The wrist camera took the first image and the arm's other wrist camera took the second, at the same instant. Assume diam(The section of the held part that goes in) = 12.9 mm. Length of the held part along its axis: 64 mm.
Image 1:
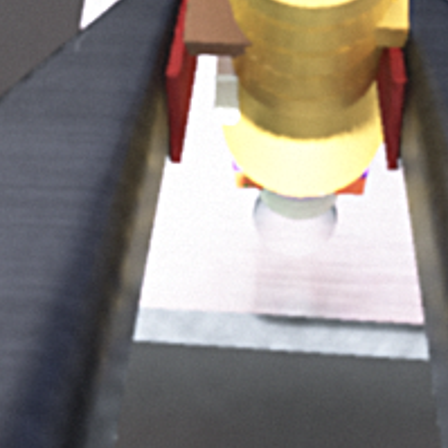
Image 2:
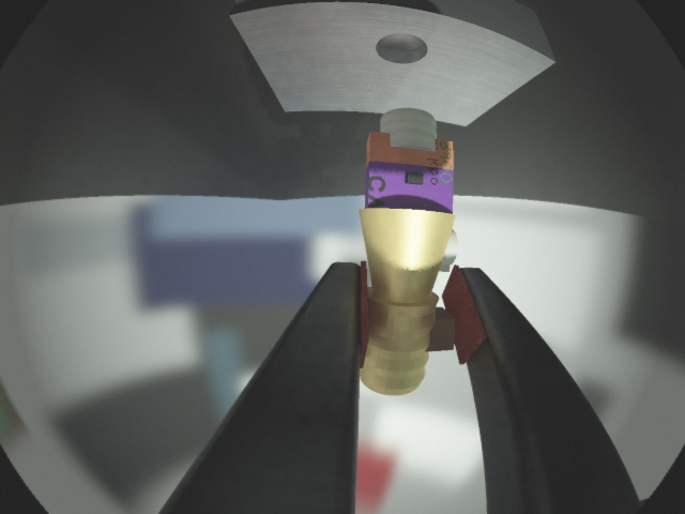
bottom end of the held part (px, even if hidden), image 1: (299, 180)
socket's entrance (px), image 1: (294, 213)
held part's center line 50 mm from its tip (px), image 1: (308, 7)
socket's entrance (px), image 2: (401, 49)
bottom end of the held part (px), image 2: (408, 119)
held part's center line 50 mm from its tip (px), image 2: (397, 330)
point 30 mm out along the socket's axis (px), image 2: (405, 141)
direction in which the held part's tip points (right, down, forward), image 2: [0.04, -0.99, -0.14]
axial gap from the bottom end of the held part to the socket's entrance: 25.7 mm
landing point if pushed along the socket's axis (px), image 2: (403, 40)
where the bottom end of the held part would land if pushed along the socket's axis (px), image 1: (295, 237)

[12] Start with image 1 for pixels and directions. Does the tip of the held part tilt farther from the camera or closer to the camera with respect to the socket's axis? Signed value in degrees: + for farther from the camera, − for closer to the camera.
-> 0

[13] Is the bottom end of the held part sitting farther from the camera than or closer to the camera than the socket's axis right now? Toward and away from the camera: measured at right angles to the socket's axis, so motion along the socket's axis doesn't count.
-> closer

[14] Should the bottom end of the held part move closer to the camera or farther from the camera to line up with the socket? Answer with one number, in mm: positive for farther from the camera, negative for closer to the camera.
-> +4.1

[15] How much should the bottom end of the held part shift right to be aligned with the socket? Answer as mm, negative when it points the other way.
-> -0.4

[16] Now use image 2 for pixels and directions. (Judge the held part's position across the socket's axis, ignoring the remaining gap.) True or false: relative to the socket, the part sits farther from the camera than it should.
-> False
